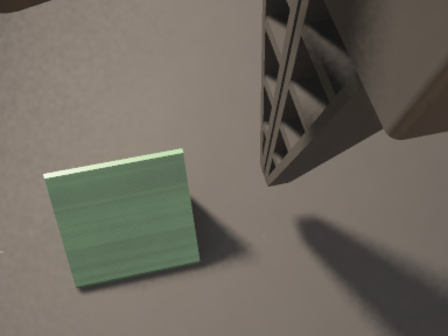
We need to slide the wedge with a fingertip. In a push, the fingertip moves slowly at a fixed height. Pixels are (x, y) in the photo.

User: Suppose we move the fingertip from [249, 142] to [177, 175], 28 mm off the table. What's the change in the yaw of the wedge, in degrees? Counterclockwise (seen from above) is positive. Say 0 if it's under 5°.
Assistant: 0
